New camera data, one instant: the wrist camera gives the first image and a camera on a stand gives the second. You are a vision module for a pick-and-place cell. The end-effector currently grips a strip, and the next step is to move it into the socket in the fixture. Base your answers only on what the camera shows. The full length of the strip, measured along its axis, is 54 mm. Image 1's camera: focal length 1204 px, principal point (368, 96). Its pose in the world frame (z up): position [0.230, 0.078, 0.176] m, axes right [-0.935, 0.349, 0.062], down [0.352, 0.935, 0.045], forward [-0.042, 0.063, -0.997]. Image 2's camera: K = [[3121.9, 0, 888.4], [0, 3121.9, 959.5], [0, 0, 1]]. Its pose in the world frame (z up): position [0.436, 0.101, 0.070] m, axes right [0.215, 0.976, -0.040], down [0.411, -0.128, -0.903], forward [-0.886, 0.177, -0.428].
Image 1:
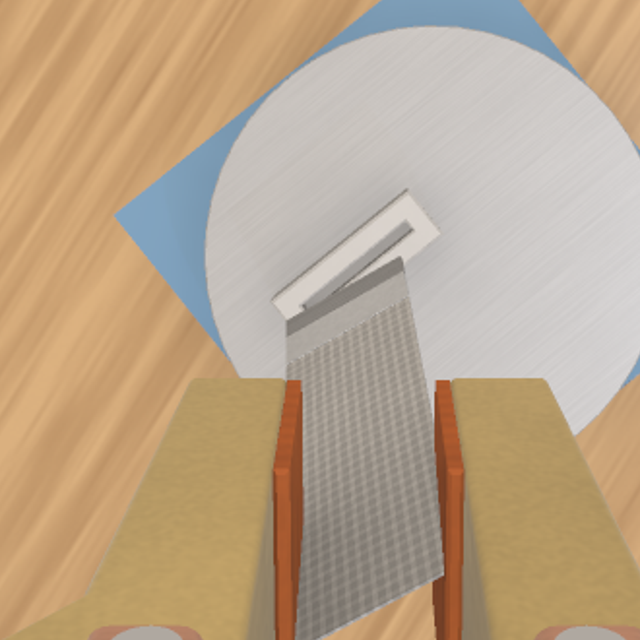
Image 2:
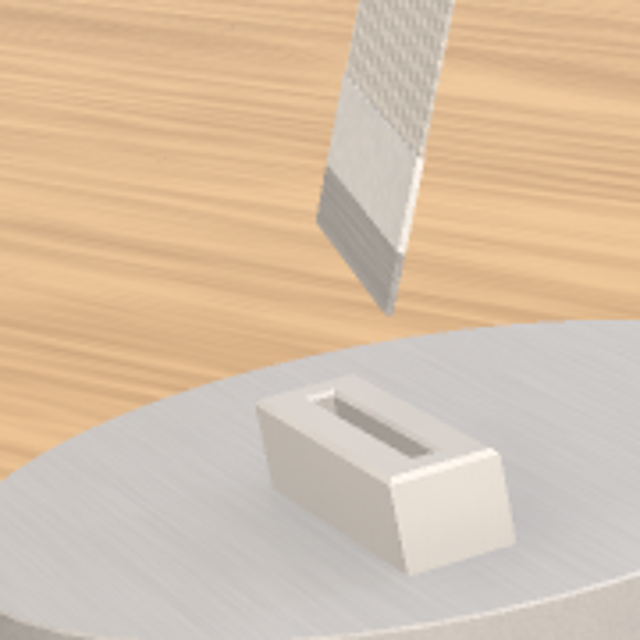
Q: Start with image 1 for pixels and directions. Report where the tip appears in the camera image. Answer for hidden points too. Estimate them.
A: (343, 289)
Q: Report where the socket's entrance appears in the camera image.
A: (357, 268)
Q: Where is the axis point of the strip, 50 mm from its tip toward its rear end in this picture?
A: (370, 576)
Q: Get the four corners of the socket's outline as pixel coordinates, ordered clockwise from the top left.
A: (301, 305), (405, 221), (413, 230), (308, 315)
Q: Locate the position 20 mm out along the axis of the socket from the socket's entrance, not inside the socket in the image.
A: (356, 288)
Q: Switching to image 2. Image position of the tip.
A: (352, 267)
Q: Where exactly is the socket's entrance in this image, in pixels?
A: (371, 422)
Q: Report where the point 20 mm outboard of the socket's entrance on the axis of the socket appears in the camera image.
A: (309, 117)
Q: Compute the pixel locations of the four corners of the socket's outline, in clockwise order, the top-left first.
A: (310, 397), (332, 391), (436, 449), (413, 456)
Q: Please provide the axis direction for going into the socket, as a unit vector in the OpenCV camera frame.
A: [0.12, 0.88, 0.47]
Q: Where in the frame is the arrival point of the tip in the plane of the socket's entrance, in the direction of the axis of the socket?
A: (385, 429)
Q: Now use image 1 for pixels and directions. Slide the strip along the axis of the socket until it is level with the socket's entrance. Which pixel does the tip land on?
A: (344, 279)
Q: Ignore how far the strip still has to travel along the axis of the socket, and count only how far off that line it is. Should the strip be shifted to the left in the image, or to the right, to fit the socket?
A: It should be shifted to the right.
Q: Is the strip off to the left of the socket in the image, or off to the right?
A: It's off to the left.
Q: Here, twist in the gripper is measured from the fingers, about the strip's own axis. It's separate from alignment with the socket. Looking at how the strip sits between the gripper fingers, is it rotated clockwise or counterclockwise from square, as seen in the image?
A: Counterclockwise
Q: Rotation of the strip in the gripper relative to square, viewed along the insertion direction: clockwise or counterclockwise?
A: Counterclockwise
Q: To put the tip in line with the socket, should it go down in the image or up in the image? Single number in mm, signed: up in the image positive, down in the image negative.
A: 1.4
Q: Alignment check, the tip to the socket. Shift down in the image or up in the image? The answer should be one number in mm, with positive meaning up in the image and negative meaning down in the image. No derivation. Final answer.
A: 1.4
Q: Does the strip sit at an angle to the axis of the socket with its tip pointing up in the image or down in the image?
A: up
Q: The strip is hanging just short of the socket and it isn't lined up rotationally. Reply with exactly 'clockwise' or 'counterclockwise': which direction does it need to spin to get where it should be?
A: counterclockwise
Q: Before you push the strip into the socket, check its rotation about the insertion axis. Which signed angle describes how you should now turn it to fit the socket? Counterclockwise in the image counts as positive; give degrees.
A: +7°
